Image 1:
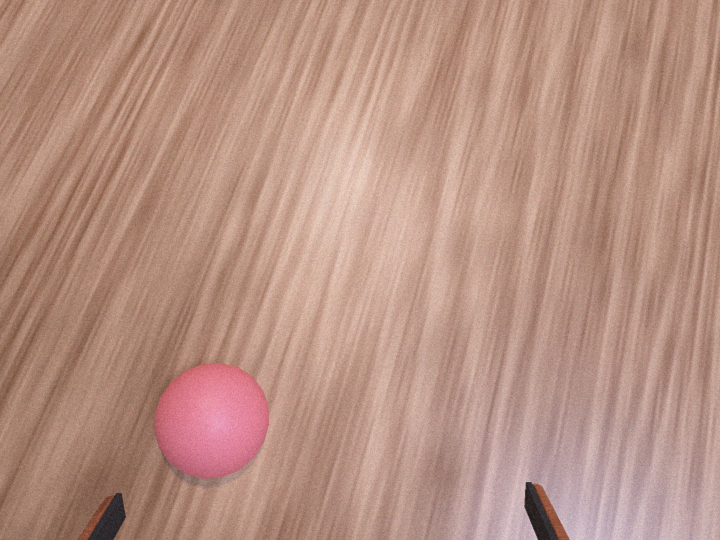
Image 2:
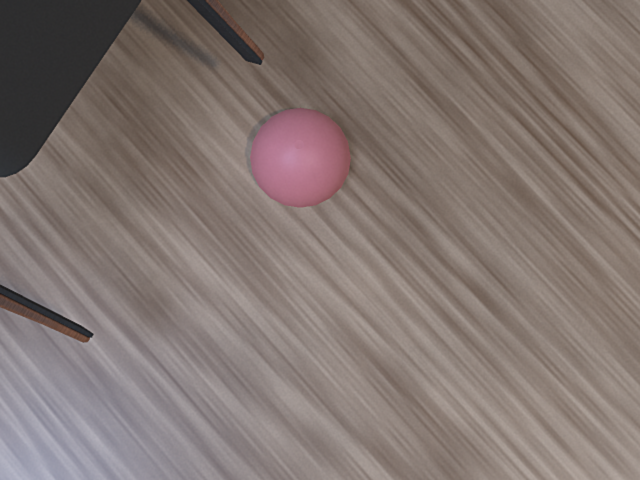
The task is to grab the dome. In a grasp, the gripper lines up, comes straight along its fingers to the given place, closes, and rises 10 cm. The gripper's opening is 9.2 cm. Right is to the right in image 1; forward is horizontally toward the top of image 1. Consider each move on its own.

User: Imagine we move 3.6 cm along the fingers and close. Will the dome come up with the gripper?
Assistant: No

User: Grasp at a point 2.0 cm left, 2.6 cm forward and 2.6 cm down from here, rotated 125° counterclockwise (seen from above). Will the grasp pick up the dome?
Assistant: No

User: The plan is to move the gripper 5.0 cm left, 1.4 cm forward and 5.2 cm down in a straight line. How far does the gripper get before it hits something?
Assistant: About 4.9 cm
